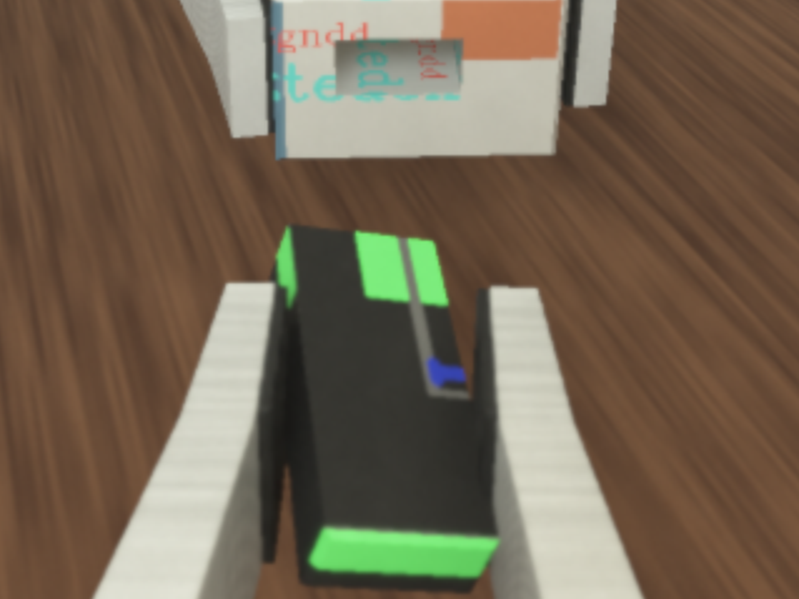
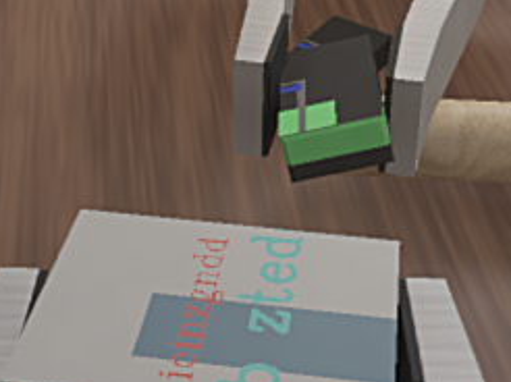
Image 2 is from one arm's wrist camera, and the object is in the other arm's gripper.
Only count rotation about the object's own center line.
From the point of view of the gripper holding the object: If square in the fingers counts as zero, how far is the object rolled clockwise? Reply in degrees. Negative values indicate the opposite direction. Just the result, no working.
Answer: 17
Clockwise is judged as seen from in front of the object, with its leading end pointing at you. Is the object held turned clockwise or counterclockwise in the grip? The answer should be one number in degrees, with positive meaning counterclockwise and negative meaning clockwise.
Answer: 17
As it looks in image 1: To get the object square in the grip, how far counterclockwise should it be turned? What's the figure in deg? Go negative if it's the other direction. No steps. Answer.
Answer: 17
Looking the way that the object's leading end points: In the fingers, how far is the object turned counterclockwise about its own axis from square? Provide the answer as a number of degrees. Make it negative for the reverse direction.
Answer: -17
